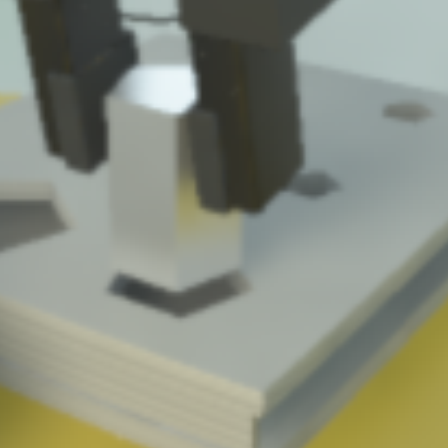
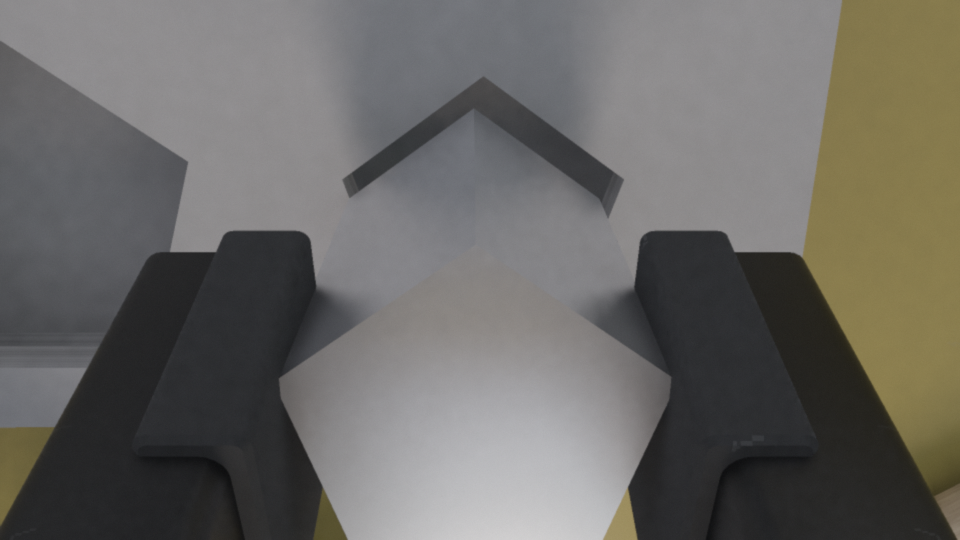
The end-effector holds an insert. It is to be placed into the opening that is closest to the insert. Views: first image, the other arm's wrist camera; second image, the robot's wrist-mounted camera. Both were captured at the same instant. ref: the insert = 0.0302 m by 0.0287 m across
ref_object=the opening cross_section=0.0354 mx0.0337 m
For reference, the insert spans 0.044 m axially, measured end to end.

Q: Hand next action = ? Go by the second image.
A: It's lined up and straight, so guide it straight in.
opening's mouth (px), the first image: [179, 278]
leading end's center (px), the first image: [175, 258]
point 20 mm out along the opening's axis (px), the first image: [179, 203]
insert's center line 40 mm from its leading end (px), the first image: [174, 102]
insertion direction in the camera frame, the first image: [-0.01, 0.95, 0.31]
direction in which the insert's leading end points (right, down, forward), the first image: [-0.01, 0.95, 0.31]
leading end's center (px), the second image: [473, 237]
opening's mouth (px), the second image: [483, 222]
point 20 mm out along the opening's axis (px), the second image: [484, 285]
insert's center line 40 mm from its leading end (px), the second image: [475, 411]
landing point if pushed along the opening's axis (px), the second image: [473, 222]
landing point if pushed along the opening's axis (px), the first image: [175, 277]
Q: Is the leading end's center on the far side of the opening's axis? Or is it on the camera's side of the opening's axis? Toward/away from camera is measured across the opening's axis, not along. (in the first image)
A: far side
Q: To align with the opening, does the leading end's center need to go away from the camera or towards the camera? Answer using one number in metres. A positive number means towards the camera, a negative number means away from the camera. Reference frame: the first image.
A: 0.0006
